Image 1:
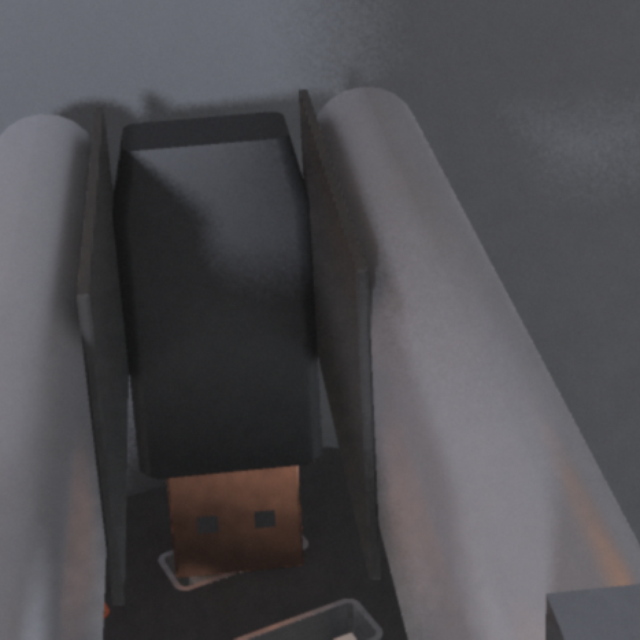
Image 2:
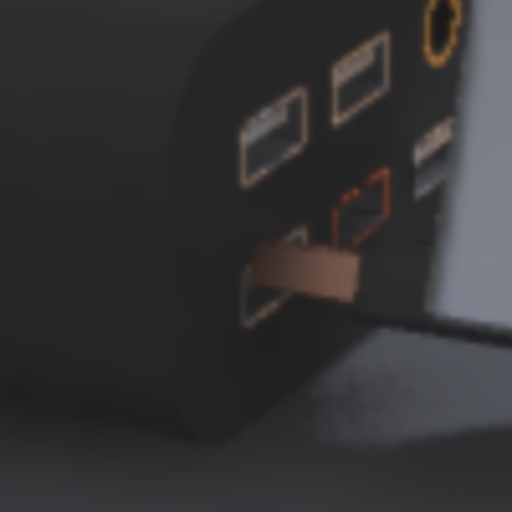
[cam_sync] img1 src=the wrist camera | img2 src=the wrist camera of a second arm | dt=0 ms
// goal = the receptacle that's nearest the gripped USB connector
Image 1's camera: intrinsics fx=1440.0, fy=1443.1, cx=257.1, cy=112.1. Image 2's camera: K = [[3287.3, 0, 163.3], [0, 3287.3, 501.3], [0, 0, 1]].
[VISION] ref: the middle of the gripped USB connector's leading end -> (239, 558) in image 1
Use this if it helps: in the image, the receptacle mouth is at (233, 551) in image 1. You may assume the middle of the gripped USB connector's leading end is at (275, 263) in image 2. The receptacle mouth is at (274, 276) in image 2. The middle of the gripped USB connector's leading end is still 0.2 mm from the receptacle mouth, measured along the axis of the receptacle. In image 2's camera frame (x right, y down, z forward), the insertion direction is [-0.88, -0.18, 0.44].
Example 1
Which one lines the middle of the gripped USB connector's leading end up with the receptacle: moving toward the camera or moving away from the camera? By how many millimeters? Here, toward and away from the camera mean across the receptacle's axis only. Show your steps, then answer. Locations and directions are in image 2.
Image 2: tip at (275, 263), receptacle at (274, 276)
Image 1: tip at (239, 558), receptacle at (233, 551)
Let g be the gap along the axis, d the offset away from image 2's camera, and s the offset downward in image 2
s ≈ -1.3 mm
In image 2 it looks -0.1 mm out along the axis: 0.91 g + 0.42 d = -0.1
In image 1 it looks 0.5 mm across the axis (right is positive): -1.0 d + 0.04 s = 0.5
Solving: g = 0.1 mm, d = -0.6 mm
So: 0.6 mm away

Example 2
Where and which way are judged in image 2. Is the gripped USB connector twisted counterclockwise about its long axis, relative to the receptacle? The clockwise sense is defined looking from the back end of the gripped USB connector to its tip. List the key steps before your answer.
Across its tip, its midline runs from (272, 286) to (279, 240)
Matched to the receptacle, that would run from (276, 285) to (275, 241)
So it's rolled about 21° clockwise
So: no

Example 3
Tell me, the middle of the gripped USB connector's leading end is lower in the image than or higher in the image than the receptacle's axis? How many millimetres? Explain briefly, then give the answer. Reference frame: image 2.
Tip at (275, 263), receptacle at (274, 276)
Gap along the axis ≈ 0.2 mm
Pushed straight in, it lands at (274, 263)
Its miss has a component of 13.0 px up in the image
Scale that way ≈ 10.28 px/mm
Offset = 13.0 / 10.28 = 1.3 mm
So: 1.3 mm higher
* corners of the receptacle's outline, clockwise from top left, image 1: (162, 558), (281, 517), (304, 545), (182, 588)
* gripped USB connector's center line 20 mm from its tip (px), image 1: (223, 372)
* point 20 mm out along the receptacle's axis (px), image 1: (218, 366)
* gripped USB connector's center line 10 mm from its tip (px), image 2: (369, 278)
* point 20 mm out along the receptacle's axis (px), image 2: (463, 307)
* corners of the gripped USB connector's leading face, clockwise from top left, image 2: (253, 238), (304, 242), (298, 287), (246, 285)
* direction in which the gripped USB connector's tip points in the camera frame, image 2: [-0.88, -0.18, 0.44]
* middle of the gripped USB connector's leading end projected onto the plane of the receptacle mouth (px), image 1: (239, 559)
